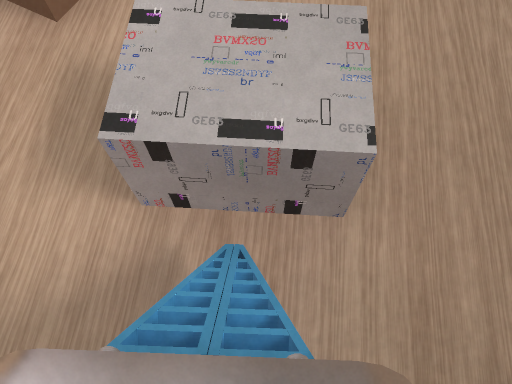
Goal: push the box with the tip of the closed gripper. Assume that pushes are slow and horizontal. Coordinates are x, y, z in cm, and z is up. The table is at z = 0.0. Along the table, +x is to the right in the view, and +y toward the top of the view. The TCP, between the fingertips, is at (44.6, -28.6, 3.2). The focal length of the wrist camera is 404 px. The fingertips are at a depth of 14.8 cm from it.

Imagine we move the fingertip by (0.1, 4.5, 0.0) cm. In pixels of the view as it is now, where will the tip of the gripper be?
(239, 151)

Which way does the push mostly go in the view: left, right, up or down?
up

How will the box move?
It slides along with almost no turn.
